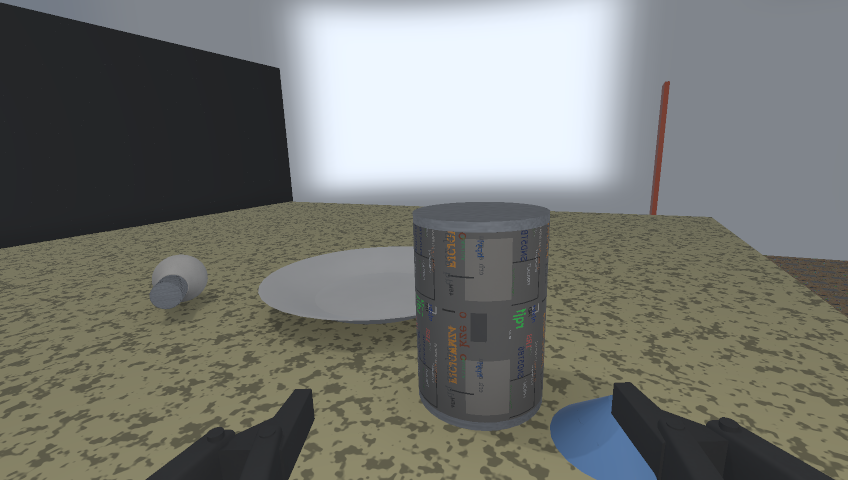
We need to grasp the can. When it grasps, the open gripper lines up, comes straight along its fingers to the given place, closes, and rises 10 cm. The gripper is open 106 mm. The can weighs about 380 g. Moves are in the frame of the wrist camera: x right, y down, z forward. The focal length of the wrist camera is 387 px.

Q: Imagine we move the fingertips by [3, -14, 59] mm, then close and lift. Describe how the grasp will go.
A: It slips out as the fingers close.

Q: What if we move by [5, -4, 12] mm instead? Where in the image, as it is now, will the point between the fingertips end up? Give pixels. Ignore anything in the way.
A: [472, 377]
